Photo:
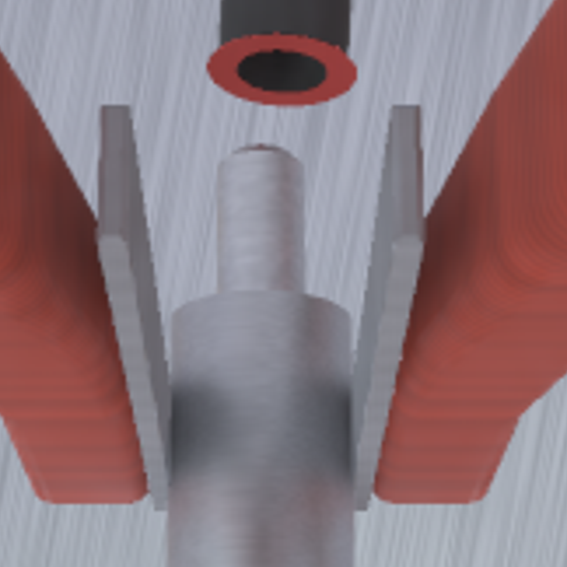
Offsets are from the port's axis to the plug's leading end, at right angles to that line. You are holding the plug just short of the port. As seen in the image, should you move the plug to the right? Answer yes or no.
Yes
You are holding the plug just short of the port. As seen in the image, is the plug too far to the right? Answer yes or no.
No
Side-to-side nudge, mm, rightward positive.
1.0 mm
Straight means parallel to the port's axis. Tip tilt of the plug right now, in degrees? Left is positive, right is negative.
+3°
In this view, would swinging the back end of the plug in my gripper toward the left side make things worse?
No
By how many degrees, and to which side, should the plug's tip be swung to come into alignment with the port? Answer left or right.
3 degrees, right
